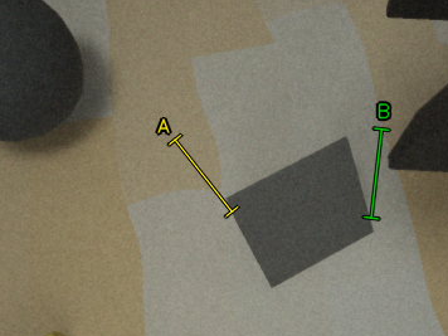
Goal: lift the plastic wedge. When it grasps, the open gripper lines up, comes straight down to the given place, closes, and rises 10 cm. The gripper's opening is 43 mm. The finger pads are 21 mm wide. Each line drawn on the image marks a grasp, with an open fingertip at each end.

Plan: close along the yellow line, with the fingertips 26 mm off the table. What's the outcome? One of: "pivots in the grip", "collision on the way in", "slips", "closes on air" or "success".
collision on the way in
